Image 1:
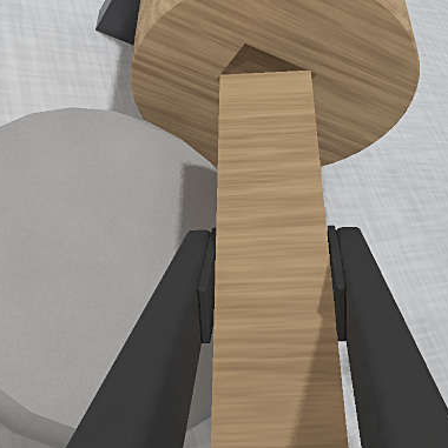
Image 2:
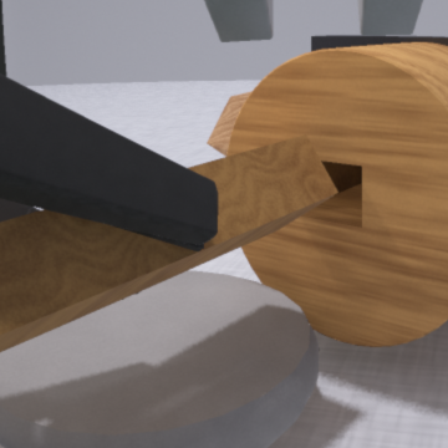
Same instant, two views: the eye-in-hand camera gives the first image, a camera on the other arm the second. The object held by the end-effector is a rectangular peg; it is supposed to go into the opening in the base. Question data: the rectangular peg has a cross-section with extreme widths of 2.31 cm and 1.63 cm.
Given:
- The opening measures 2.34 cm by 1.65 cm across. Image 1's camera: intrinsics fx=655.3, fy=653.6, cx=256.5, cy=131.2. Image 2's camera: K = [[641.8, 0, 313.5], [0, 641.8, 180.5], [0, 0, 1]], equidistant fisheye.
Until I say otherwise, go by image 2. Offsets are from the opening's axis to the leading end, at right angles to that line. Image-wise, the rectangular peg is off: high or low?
High
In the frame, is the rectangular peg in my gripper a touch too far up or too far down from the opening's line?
up
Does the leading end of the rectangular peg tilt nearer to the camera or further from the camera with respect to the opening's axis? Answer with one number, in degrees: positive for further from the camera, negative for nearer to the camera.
0
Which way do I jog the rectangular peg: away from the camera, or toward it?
toward
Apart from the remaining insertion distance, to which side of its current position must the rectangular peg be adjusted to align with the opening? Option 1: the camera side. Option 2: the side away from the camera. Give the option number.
1
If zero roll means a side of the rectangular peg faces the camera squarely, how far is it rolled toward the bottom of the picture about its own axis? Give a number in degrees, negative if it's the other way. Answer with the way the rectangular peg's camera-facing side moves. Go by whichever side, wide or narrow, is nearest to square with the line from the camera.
-11
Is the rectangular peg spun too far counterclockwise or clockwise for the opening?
Counterclockwise
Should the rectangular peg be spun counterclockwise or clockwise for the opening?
Clockwise
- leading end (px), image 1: (266, 94)
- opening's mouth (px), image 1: (266, 77)
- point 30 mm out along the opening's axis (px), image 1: (269, 162)
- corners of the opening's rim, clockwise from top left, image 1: (245, 43), (317, 74), (284, 108), (215, 80)
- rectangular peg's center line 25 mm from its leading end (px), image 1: (269, 170)
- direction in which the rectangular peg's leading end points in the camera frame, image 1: [-0.02, -0.77, 0.64]
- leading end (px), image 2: (291, 184)
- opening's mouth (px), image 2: (324, 191)
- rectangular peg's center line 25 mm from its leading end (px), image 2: (225, 208)
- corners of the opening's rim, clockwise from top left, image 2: (288, 156), (362, 165), (362, 227), (290, 214)
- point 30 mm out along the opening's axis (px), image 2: (251, 220)
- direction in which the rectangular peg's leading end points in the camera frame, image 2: [0.57, -0.22, 0.79]
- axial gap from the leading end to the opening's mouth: 10.9 mm
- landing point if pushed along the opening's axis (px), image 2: (315, 175)
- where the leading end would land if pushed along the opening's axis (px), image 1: (265, 65)
